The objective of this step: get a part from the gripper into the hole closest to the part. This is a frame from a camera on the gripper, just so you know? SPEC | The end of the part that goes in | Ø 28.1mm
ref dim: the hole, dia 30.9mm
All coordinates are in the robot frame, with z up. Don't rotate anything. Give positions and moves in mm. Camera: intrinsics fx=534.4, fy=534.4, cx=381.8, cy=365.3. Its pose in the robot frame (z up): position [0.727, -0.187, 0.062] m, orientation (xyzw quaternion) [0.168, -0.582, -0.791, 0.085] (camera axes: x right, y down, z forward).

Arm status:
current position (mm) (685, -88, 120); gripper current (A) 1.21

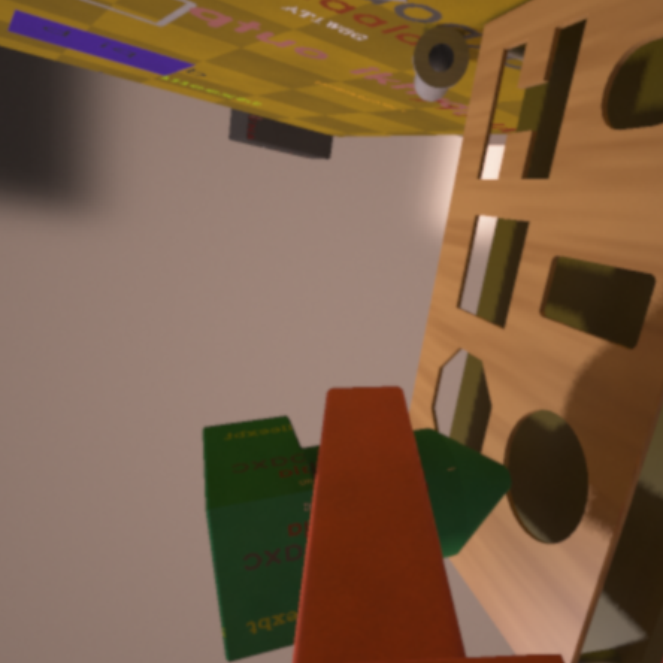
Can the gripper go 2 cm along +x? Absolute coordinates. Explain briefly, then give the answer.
Now at (685, -88, 120)
Move by (20, 0, 0)
x: 685 + 20 = 705
y: -88 + 0 = -88
z: 120 + 0 = 120
So: (705, -88, 120)

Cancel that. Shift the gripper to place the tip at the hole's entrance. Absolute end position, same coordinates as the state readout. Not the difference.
(676, -89, 119)

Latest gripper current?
1.21 A
